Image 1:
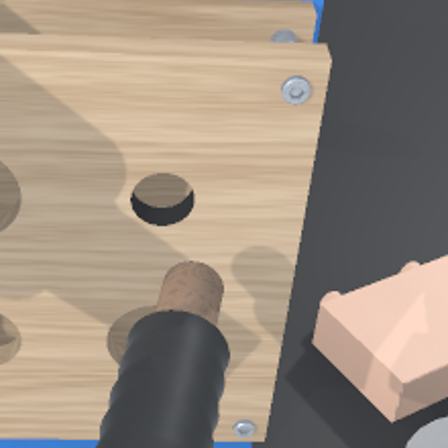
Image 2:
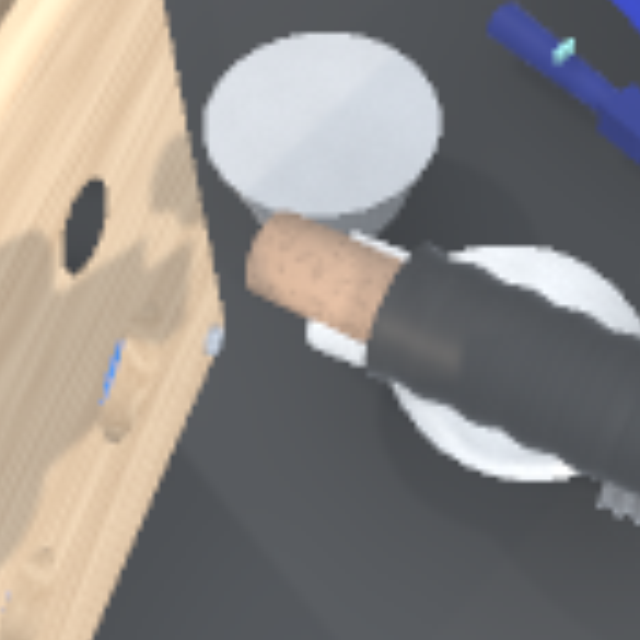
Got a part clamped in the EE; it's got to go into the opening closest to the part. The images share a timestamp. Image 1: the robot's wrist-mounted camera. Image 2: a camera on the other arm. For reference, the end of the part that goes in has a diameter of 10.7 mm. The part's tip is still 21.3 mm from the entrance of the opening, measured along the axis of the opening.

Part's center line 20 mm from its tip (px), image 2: (416, 316)
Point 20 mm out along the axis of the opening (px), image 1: (165, 266)
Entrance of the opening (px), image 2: (85, 225)
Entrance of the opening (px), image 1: (162, 200)
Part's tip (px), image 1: (194, 284)
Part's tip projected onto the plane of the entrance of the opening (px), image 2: (106, 206)
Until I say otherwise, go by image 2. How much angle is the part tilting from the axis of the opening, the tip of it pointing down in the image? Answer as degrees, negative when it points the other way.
-8
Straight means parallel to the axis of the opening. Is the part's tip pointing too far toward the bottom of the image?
No
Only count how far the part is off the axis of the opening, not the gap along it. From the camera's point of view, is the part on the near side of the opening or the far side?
The far side.
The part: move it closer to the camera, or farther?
Closer
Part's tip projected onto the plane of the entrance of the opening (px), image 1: (188, 213)
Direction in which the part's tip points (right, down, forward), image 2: [-0.87, -0.40, 0.29]
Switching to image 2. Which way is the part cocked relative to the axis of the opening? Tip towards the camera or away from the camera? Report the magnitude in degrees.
8 deg away
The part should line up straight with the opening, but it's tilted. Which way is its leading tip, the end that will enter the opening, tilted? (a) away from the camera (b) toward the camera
a
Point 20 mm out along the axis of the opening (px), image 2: (240, 268)
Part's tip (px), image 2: (268, 250)
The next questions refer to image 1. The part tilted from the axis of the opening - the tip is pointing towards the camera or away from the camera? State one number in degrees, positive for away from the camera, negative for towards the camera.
4
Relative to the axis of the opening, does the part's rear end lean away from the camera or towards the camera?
Towards
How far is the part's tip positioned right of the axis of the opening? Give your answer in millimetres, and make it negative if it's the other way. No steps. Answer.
4.8
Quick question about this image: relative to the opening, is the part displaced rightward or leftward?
It's displaced rightward.
